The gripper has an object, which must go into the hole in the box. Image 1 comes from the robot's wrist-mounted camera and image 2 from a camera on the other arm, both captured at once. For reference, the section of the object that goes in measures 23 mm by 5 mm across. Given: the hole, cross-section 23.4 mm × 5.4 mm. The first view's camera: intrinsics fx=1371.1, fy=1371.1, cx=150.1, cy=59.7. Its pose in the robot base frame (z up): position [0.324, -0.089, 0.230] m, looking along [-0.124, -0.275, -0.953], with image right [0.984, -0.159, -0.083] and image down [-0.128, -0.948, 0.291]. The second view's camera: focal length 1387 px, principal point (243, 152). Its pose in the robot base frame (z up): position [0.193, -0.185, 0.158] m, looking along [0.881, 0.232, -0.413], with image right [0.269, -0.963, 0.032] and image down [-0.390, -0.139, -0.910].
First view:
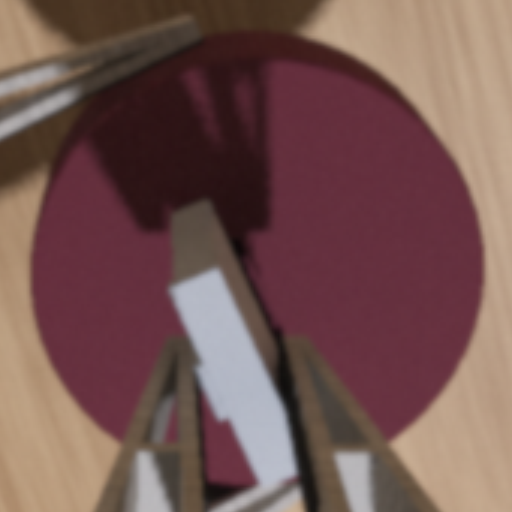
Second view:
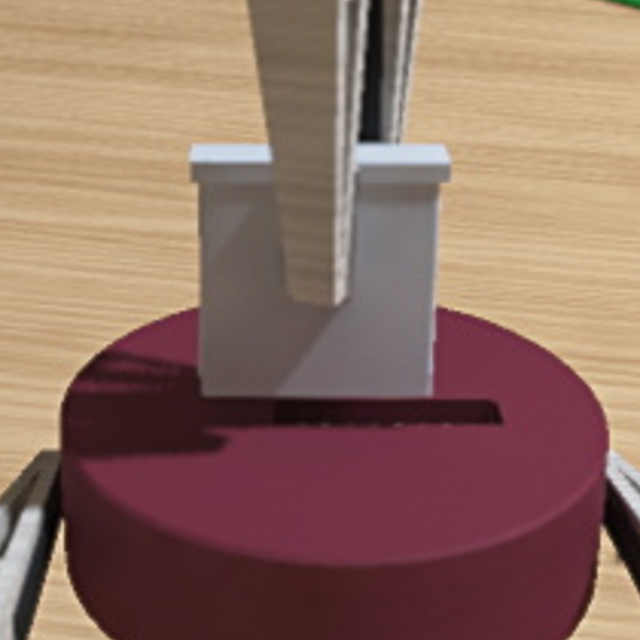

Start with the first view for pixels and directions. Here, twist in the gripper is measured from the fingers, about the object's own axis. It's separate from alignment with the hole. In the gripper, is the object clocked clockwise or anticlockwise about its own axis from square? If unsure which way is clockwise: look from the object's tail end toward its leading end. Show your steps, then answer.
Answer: Across its leading end, its midline runs from (207, 296) to (245, 280)
Square in the fingers, that would run from (206, 288) to (247, 288)
So it's rolled about 24° anticlockwise
Answer: anticlockwise
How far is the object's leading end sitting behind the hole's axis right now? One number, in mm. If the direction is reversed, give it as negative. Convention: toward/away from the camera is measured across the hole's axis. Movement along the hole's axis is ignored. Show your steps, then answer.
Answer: The first view: leading end at (226, 288), hole at (256, 325)
The second view: leading end at (314, 386), hole at (386, 412)
Let g be the gap along the axis, d the offset away from the first view's camera, and s the offset to the right in the first view
s ≈ -2.9 mm
In the first view it looks -5.0 mm out along the axis: 0.41 g + 0.91 d + 0.02 s = -5.0
In the second view it looks 2.2 mm out along the axis: 0.88 g - 0.07 d + 0.47 s = 2.2
Solving: g = 3.5 mm, d = -7.0 mm
Answer: -7.0
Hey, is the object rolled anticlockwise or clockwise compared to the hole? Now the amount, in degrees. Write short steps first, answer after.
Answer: Across its leading end, its midline runs from (207, 296) to (245, 280)
Matched to the hole, that would run from (207, 296) to (245, 280)
So it's rolled about 0°
Answer: 0°
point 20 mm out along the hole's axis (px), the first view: (271, 399)
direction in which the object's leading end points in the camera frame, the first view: [0.00, -0.22, 0.98]
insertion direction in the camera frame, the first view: [0.00, -0.22, 0.98]
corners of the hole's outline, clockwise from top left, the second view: (272, 399), (496, 399), (505, 425), (273, 425)
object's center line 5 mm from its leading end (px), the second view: (315, 341)
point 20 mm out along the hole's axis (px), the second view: (393, 231)
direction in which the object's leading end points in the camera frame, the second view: [0.00, 0.95, 0.31]
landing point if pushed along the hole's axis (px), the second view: (314, 417)
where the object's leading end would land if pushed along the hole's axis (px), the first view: (225, 277)
